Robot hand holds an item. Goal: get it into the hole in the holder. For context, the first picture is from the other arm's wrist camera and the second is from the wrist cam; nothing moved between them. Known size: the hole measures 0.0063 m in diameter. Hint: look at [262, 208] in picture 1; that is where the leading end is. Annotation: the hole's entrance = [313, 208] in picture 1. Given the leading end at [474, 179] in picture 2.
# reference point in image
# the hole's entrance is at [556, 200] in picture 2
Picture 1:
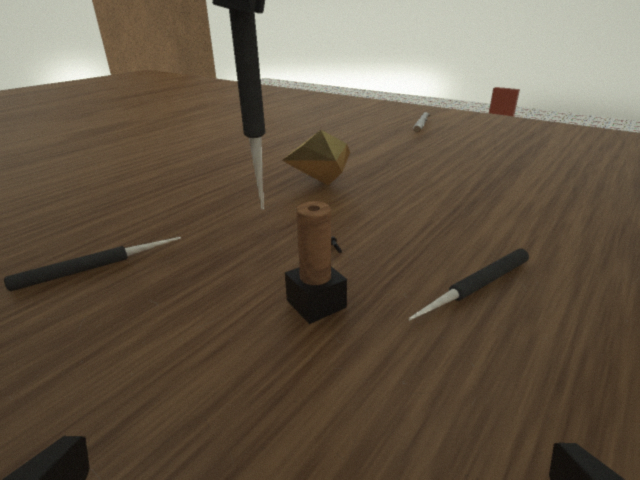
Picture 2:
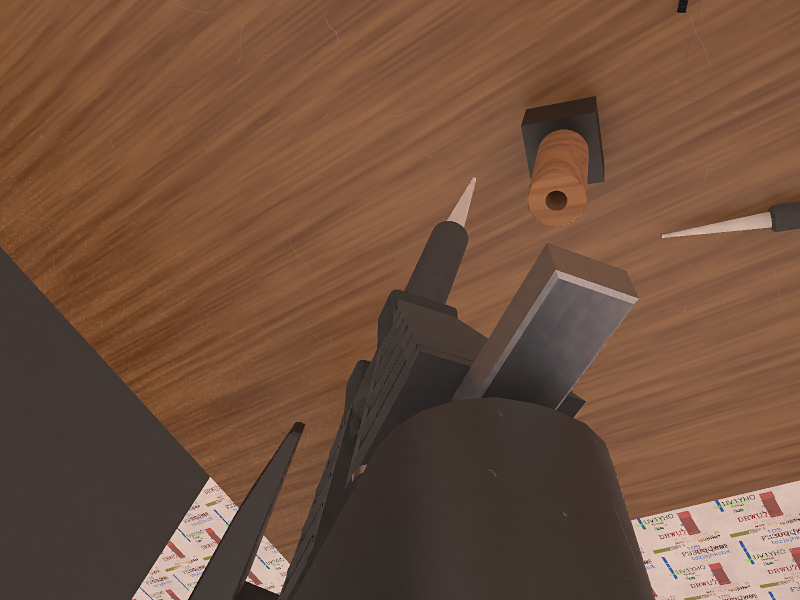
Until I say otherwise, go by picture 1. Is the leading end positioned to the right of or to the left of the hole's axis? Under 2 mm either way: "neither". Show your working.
Leading end at [262, 208], hole at [313, 208]
Gap along the axis ≈ 1.5 mm
Pushed straight in, it lands at [262, 211]
Its miss has a component of 50.9 px to the left
Scale that way ≈ 2.06 px/mm
Offset = 50.9 / 2.06 = 24.7 mm
Answer: Left
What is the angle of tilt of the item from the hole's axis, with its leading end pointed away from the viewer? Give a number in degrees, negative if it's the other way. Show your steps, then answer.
If it were straight, the item would be seen about 65° from end-on
It's seen about 63° from end-on
Its tail end leans 65 - 63 = 2° toward the viewer, so its leading end points away from the viewer
Answer: +2
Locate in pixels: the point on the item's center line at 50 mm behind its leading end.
[251, 102]
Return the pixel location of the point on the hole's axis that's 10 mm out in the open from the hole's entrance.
[313, 189]
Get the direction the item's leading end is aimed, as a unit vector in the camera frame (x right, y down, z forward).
[0.02, 0.85, 0.53]
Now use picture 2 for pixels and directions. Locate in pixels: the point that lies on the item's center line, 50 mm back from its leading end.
[439, 263]
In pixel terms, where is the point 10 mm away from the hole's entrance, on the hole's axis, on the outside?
[554, 214]
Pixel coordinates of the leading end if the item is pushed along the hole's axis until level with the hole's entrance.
[475, 177]
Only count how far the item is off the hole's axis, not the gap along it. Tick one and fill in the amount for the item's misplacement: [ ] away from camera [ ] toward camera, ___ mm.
Toward camera, 1.0 mm
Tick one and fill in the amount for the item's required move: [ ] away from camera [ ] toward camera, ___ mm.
Away from camera, 1.0 mm
